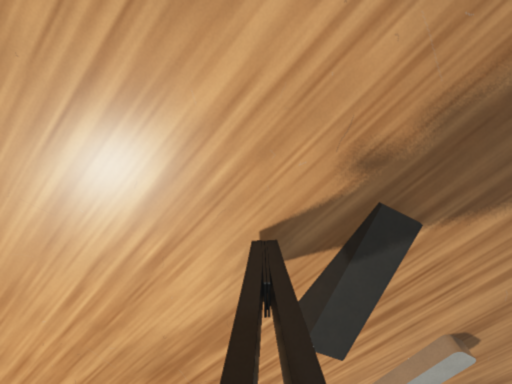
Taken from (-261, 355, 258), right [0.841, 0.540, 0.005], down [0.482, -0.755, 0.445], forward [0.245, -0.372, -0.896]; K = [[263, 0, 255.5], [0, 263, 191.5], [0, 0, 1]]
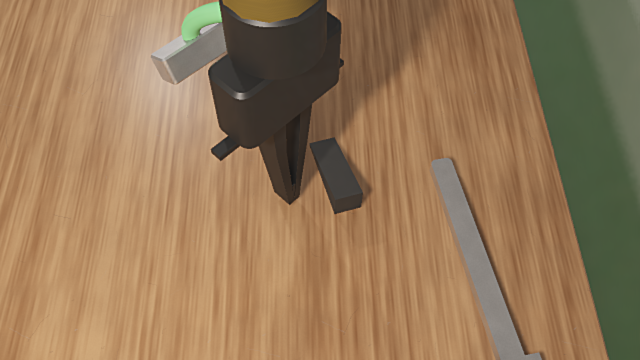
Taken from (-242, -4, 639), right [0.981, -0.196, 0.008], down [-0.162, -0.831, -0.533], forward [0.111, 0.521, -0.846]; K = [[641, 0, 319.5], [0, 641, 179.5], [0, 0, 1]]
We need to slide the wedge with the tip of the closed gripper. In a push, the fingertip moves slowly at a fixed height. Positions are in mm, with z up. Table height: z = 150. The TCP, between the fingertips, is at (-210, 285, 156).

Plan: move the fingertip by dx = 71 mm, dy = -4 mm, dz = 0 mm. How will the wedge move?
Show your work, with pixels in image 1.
The push goes from (264, 256) to (364, 313).
In image 1, it goes mostly right.
The center of mass is at (345, 292). Projected to the push's height, it's at (343, 288).
The push's line passes below the center of mass.
Pushing right, below the center of mass, turns it counterclockwise.
Answer: It slides, and turns counterclockwise by about 30° (seen from above).

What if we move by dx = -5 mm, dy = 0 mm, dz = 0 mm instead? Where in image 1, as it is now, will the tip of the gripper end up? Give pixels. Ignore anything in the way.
(255, 251)

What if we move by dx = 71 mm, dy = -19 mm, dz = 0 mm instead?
(348, 329)

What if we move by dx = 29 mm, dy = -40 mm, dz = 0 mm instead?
(267, 323)
